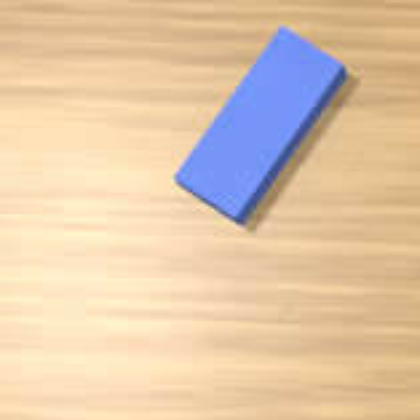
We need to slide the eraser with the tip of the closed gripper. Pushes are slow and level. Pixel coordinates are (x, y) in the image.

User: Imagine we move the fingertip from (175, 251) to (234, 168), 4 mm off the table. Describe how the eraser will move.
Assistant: It slides along with almost no turn.

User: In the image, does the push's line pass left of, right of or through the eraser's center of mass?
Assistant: Through it

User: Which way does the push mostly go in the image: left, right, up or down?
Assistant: up
